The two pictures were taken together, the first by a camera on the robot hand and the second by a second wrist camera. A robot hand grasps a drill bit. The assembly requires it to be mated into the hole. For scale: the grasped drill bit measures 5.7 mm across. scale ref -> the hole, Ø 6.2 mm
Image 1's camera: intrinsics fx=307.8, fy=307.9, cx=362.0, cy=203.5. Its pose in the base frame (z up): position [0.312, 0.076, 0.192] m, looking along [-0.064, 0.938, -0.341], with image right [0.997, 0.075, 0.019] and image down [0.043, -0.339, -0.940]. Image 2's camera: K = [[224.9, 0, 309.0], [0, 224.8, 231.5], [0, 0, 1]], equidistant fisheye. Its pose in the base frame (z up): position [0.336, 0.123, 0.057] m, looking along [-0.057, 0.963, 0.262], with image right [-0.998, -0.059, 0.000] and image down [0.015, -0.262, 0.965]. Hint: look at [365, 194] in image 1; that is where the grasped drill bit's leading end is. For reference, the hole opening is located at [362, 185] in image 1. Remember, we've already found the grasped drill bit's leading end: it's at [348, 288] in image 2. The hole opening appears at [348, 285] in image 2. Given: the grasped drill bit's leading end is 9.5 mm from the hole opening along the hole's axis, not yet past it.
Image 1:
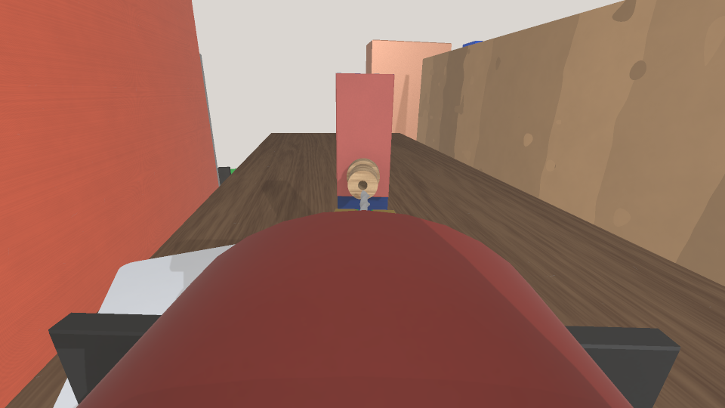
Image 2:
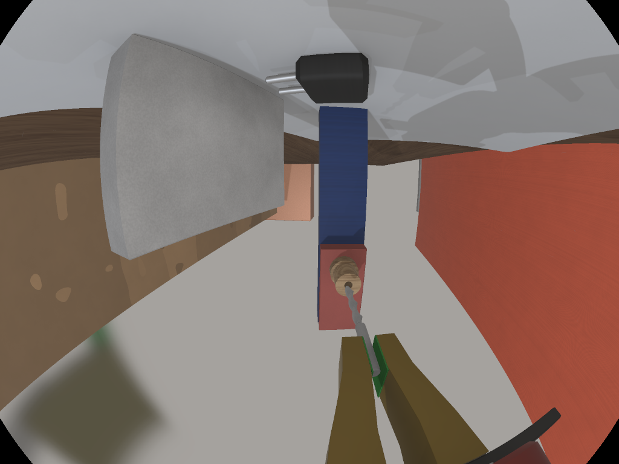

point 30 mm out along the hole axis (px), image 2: [355, 308]
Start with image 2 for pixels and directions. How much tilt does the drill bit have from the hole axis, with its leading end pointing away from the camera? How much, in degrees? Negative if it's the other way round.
0
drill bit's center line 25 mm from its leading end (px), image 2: [354, 309]
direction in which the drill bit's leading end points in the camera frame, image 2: [0.00, -0.26, 0.96]
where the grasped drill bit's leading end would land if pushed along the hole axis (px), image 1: [365, 189]
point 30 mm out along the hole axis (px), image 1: [361, 201]
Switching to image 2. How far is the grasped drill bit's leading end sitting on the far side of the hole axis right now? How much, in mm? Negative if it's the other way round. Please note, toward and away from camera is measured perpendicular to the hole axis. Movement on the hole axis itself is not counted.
-3.1
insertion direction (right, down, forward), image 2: [0.00, -0.26, 0.96]
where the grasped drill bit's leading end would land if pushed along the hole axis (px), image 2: [346, 282]
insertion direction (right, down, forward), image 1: [0.02, -0.34, 0.94]
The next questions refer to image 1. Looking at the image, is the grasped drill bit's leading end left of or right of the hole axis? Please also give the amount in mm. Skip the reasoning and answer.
1.8 mm right
